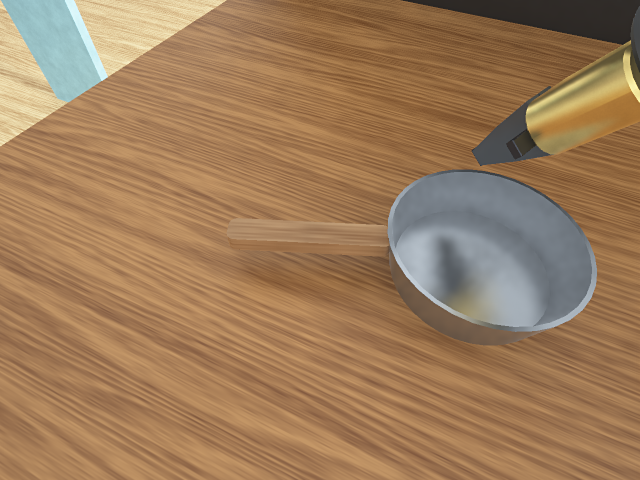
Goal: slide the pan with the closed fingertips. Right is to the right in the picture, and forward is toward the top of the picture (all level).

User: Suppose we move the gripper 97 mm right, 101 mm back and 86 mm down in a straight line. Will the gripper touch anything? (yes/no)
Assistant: yes
